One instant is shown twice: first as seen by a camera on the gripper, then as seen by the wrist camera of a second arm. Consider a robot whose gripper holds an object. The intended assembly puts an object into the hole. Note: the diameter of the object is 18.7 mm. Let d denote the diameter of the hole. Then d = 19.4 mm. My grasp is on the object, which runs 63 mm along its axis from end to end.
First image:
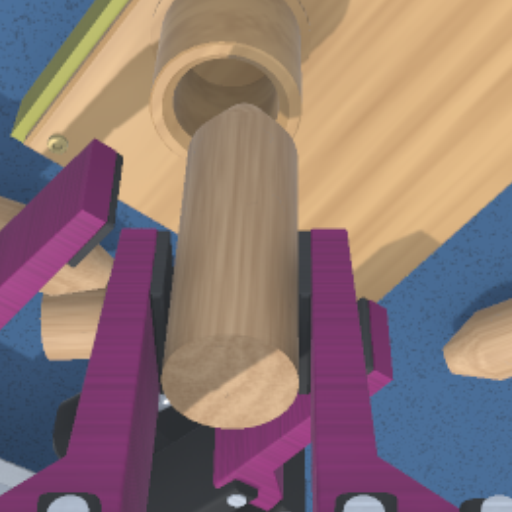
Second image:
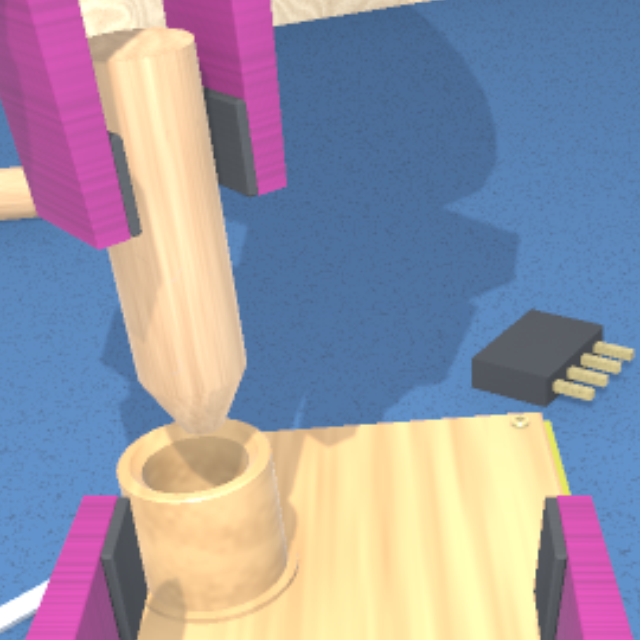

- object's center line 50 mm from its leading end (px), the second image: (147, 138)
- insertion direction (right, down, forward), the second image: [0.07, 0.79, 0.61]

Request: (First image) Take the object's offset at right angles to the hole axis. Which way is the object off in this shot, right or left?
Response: It's off to the right.

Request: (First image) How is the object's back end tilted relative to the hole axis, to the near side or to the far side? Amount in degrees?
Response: 0°
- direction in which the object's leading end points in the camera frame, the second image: [0.06, 0.79, 0.62]
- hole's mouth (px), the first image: (225, 110)
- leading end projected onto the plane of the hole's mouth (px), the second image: (208, 446)
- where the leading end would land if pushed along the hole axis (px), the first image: (245, 106)
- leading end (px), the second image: (203, 423)
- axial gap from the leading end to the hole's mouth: 0.49 cm
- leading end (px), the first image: (244, 121)

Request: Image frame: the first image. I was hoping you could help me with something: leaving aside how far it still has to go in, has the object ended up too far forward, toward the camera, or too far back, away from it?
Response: forward
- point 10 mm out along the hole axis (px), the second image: (183, 407)
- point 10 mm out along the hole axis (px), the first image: (223, 142)
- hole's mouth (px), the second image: (193, 456)
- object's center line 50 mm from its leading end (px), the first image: (233, 316)
